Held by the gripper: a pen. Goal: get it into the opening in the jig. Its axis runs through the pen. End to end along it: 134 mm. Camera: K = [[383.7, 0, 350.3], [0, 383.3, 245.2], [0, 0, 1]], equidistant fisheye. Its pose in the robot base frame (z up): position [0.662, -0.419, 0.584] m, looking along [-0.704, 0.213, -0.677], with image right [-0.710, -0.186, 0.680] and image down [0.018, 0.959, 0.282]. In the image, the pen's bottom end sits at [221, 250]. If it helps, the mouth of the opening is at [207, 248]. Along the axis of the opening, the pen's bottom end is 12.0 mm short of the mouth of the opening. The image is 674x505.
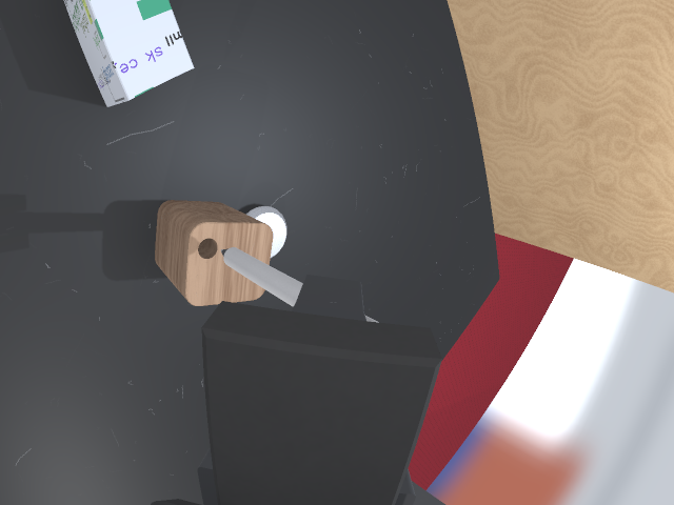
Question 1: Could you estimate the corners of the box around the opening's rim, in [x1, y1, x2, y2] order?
[198, 238, 217, 258]
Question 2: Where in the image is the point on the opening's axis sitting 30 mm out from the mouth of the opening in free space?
[230, 265]
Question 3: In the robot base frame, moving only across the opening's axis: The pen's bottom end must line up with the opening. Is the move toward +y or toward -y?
+y
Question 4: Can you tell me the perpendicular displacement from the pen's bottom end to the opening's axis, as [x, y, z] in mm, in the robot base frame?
[3.0, 2.6, 0.0]
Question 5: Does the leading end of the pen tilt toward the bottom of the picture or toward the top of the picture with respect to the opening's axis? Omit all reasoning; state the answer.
Down
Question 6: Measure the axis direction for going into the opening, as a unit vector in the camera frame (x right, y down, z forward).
[-0.68, -0.28, 0.68]
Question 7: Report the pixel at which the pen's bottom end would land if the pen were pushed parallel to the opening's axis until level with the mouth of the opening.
[213, 244]
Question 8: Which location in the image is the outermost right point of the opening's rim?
[217, 245]
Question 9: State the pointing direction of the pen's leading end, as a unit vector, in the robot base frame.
[0.01, 0.04, -1.00]
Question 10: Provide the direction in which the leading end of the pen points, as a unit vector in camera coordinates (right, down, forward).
[-0.69, -0.24, 0.68]
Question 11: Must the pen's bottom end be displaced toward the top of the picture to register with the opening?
No
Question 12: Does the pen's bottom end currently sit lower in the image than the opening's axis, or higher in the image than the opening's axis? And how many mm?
1.7 mm higher
